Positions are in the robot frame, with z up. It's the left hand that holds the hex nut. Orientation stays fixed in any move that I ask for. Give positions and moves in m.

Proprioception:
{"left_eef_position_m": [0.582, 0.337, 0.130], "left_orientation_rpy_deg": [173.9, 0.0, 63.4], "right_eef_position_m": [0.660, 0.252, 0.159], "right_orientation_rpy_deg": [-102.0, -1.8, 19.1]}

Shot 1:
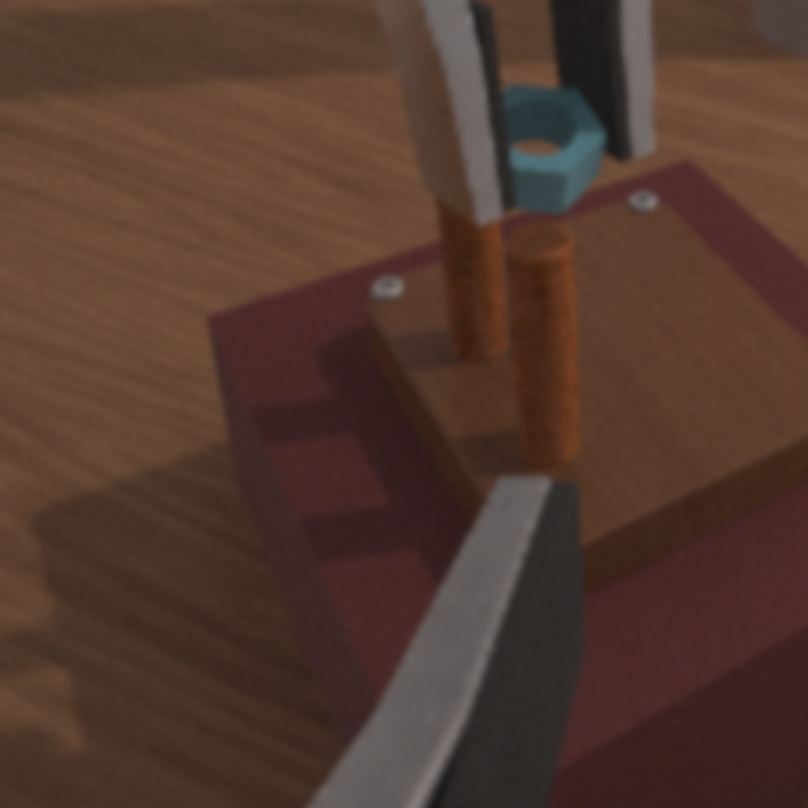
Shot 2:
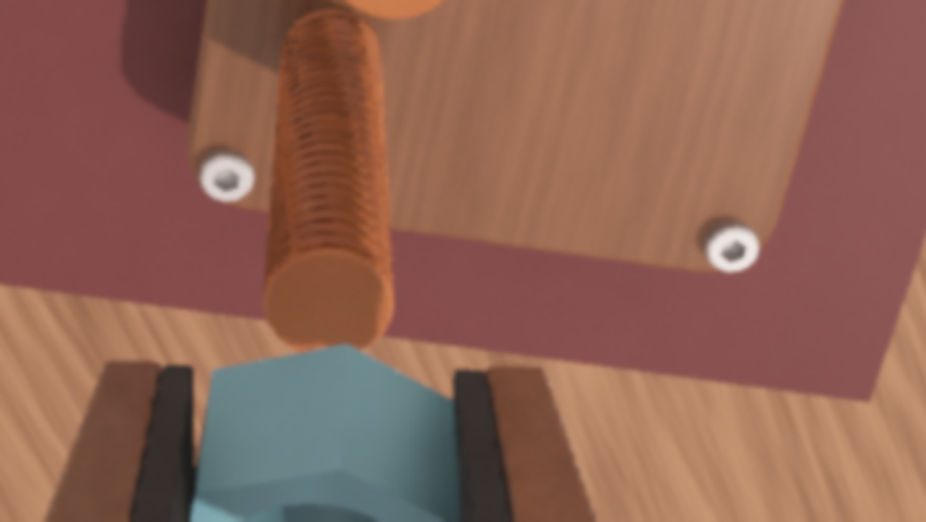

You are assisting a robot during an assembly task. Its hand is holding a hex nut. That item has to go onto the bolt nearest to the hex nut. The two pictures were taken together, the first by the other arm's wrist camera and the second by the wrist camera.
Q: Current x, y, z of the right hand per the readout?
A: [0.660, 0.252, 0.159]
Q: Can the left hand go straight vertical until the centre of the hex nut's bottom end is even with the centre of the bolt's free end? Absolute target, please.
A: [0.582, 0.337, 0.115]
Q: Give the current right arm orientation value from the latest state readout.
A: [-102.0, -1.8, 19.1]
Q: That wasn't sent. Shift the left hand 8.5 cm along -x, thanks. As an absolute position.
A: [0.497, 0.337, 0.130]
